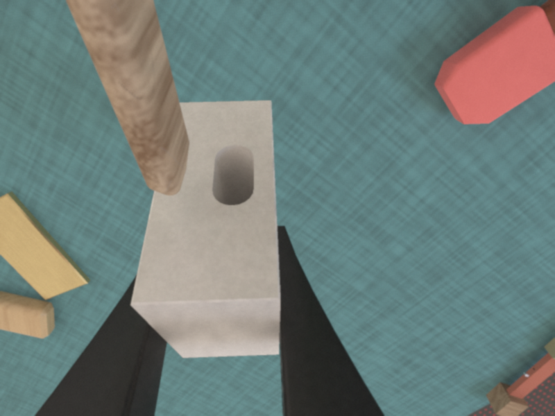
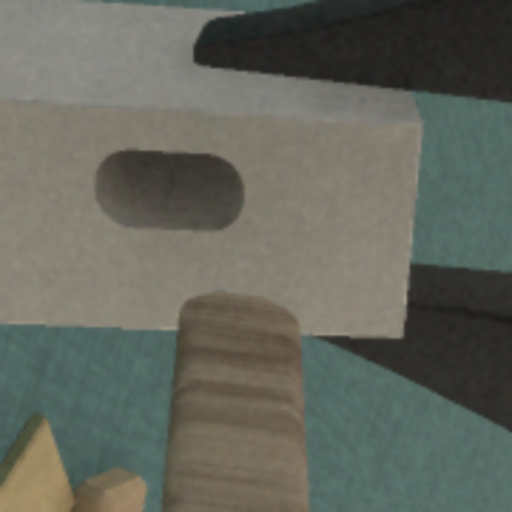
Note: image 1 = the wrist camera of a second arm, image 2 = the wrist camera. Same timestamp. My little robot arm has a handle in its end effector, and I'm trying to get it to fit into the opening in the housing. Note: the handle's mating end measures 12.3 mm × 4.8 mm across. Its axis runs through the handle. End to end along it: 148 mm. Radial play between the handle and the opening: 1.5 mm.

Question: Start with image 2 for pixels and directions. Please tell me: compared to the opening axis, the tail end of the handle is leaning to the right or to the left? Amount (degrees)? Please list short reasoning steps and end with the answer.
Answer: Leading end at x=240, y=308
30 mm back along its center line: x=237, y=451
If it were straight, that would be at x=252, y=453
The difference has a component of 14.7 px to the left
At about 11.41 px/mm, that's 14.7 / 11.41 = 1.3 mm
Its tail end leans asin(1.3 / 30) = 2° that way, so its leading end points to the right
Answer: left, 2°
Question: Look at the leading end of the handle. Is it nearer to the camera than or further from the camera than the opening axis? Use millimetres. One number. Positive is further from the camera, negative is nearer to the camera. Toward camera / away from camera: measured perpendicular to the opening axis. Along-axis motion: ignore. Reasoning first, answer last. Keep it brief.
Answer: Image 2: leading end at x=240, y=308, opening at x=170, y=191
Image 1: leading end at x=174, y=178, opening at x=233, y=173
Let g be the gap along the axis, d the offset away from image 2's camera, and s the offset to the right in image 2
s ≈ 6.6 mm
In image 2 it looks 10.5 mm out along the axis: 0.34 g + 0.94 d - 0.06 s = 10.5
In image 1 it looks 0.5 mm out along the axis: 0.66 g + 0.08 d - 0.75 s = 0.5
Solving: g = 7.2 mm, d = 9.0 mm
Answer: +9.0
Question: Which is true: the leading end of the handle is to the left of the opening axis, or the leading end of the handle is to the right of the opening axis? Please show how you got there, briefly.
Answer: Leading end at x=240, y=308, opening at x=170, y=191
Gap along the axis ≈ 7.2 mm
Pushed straight in, it lands at x=237, y=279
Its miss has a component of 64.2 px to the right
Scale that way ≈ 9.66 px/mm
Offset = 64.2 / 9.66 = 6.6 mm
Answer: right
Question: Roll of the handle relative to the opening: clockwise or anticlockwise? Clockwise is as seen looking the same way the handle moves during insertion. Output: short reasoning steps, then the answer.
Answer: Across its leading end, its midline runs from x=204, y=302 to x=275, y=313
Matched to the opening, that would run from x=204, y=306 to x=275, y=310
So it's rolled about 5° clockwise
Answer: clockwise
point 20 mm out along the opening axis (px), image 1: x=220, y=83
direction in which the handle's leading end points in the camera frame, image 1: [0.00, 0.61, 0.79]
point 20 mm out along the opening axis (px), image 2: x=169, y=271
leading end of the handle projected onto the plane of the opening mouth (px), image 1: x=184, y=203
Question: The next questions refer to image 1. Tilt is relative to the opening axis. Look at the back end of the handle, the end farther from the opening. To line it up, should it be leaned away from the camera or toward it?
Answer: Toward it
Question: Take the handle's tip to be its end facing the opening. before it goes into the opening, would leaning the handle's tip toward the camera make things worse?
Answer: yes
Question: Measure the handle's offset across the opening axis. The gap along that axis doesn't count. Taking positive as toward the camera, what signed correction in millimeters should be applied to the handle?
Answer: -4.5 mm
